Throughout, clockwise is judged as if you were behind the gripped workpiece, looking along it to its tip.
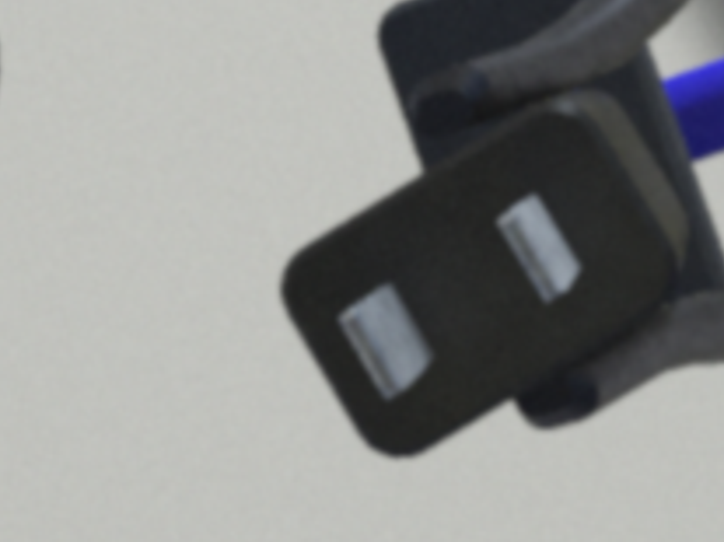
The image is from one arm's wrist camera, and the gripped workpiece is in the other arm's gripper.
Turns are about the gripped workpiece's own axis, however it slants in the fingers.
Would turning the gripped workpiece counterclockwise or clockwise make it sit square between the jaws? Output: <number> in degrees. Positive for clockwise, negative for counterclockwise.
-12.0

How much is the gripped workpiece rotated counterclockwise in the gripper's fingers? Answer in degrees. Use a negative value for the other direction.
-12.0
